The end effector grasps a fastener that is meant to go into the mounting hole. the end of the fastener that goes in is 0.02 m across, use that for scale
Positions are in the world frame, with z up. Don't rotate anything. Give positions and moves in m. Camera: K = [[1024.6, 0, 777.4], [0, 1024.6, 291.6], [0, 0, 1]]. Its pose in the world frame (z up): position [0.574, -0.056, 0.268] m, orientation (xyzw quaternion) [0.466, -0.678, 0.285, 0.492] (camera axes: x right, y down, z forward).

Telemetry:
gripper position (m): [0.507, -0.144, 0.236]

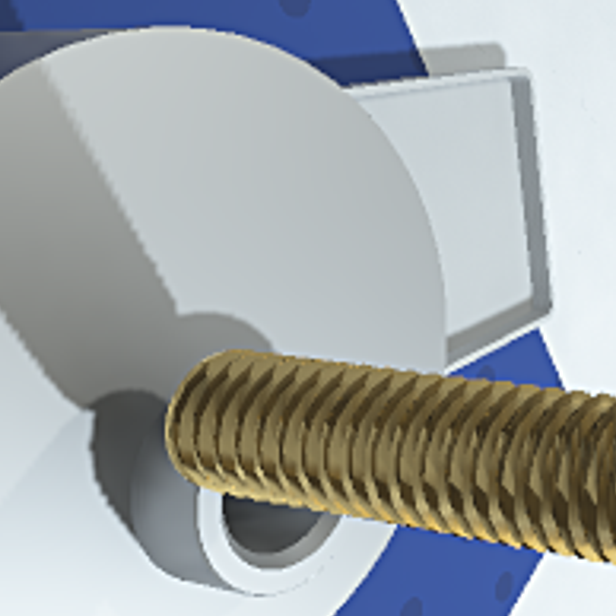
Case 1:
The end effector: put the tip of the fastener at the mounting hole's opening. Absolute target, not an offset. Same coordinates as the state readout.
[0.491, -0.151, 0.236]
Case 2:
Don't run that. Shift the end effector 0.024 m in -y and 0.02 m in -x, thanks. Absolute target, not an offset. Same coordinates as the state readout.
[0.487, -0.168, 0.236]
